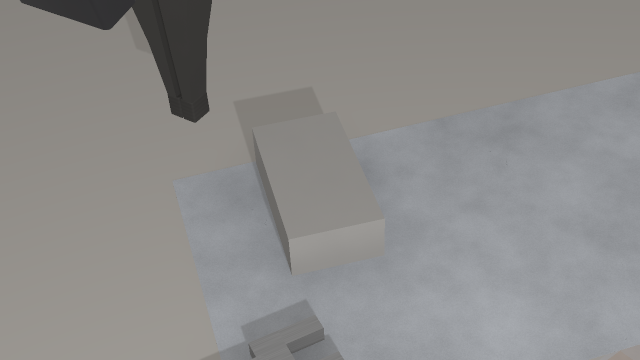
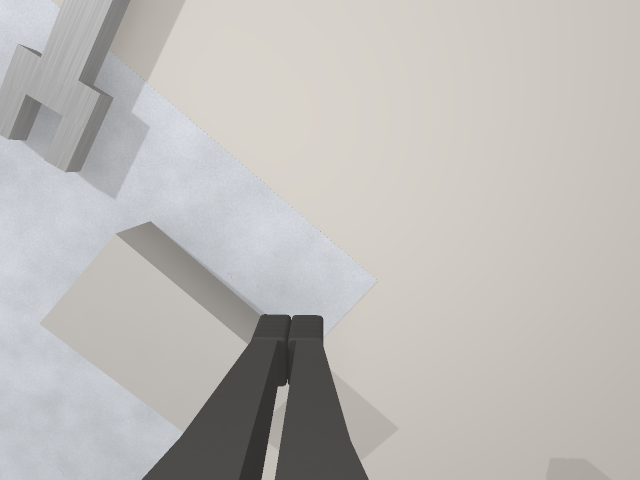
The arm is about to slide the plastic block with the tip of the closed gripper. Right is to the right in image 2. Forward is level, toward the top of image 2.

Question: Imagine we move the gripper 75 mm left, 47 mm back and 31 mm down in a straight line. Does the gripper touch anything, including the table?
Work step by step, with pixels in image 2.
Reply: Path of the gripper's tip: [291, 336] to [123, 400]
Height above the table: 81 mm to 49 mm
Nothing is in the way.
Answer: No.
